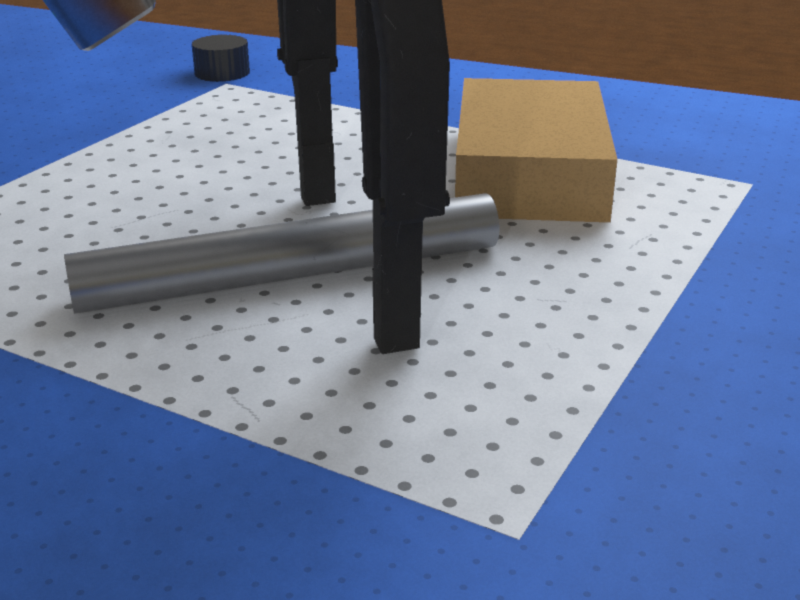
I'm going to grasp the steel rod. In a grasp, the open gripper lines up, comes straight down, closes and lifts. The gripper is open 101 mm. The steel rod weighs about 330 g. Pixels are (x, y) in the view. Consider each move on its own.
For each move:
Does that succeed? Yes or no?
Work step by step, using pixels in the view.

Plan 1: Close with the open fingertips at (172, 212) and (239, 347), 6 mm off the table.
Way in: clear.
The fingers overlap it by 13 mm from their tips.
Width at the pads: 19 mm
Once gripped, the pads press on it head-on.
Weight: about 330 g
Center of mass: (290, 250), 30 mm horizontally from the middle of where it's gripped
The pads can hold that.
Answer: Yes

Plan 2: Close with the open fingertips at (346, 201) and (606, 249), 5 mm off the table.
Way in: clear.
The fingers overlap it by 14 mm from their tips.
They only catch its edge, so the first finger pushes it aside.
Answer: No

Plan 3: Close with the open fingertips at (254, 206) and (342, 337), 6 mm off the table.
Way in: clear.
The fingers overlap it by 13 mm from their tips.
Width at the pads: 19 mm
Once gripped, the pads press on it head-on.
Weight: about 330 g
Center of mass: (290, 250), 0 mm horizontally from the middle of where it's gripped
The pads can hold that.
Answer: Yes

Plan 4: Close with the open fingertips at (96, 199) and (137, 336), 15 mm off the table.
Way in: clear.
The fingers overlap it by 4 mm from their tips.
They meet a corner or a slope.
That's too steep for friction to hold.
Answer: No

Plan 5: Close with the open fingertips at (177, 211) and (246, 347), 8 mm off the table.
Way in: clear.
The fingers overlap it by 11 mm from their tips.
Width at the pads: 19 mm
Once gripped, the pads press on it head-on.
Weight: about 330 g
Center of mass: (290, 250), 29 mm horizontally from the middle of where it's gripped
The pads can hold that.
Answer: Yes

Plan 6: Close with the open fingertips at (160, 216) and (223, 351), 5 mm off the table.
Way in: clear.
The fingers overlap it by 15 mm from their tips.
Width at the pads: 19 mm
Once gripped, the pads press on it head-on.
Weight: about 330 g
Center of mass: (290, 250), 35 mm horizontally from the middle of where it's gripped
The pads can hold that.
Answer: Yes
